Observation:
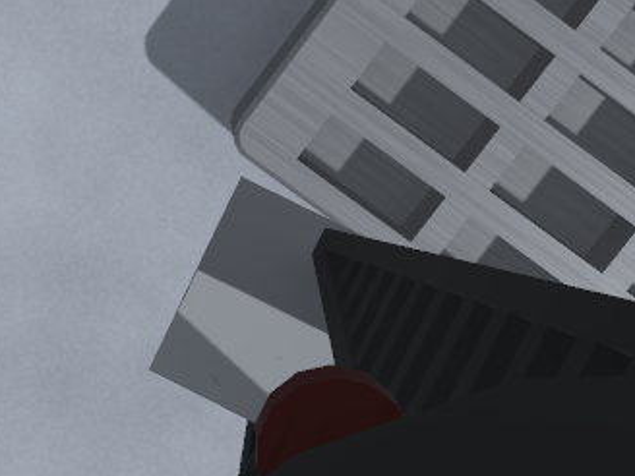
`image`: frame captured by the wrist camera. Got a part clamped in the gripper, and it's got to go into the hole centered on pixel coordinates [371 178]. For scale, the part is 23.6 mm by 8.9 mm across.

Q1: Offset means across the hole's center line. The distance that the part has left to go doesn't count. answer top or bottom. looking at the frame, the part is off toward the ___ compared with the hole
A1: top
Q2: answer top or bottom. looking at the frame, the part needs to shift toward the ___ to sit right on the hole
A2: bottom
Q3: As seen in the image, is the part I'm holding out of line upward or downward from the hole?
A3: upward
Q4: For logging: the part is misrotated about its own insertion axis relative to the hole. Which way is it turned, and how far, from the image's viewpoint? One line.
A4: counterclockwise 11 degrees
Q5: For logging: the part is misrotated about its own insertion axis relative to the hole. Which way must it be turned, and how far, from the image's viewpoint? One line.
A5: clockwise 11 degrees
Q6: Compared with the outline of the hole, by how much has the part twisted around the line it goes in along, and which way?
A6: Anticlockwise, 11°.
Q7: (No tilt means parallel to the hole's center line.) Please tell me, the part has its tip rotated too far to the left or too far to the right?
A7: Too far to the right.
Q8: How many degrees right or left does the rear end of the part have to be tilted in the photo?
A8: 6° right.
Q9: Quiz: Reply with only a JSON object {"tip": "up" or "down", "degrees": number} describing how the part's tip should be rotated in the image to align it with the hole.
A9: {"tip": "up", "degrees": 4}
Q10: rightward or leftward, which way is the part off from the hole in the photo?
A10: leftward
